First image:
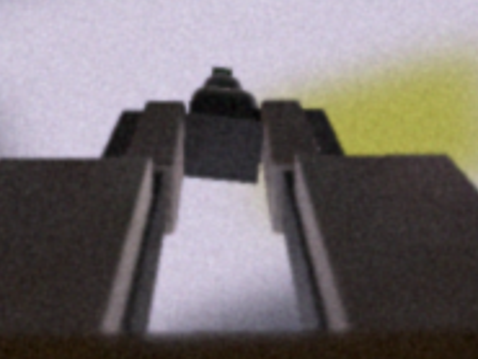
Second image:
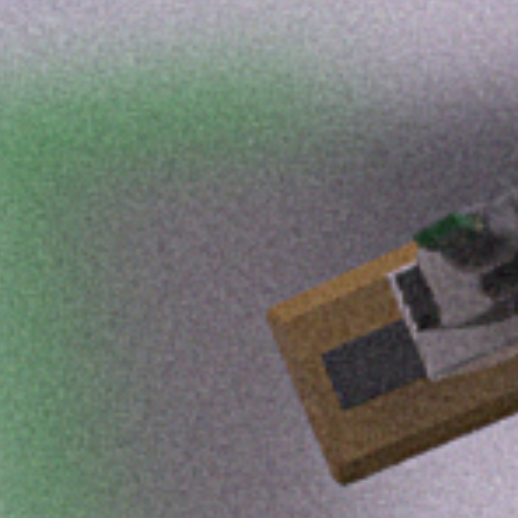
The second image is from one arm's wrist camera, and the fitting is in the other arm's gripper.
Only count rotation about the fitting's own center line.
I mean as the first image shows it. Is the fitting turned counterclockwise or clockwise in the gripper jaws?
clockwise
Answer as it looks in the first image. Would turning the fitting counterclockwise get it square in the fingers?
yes
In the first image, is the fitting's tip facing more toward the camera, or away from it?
away
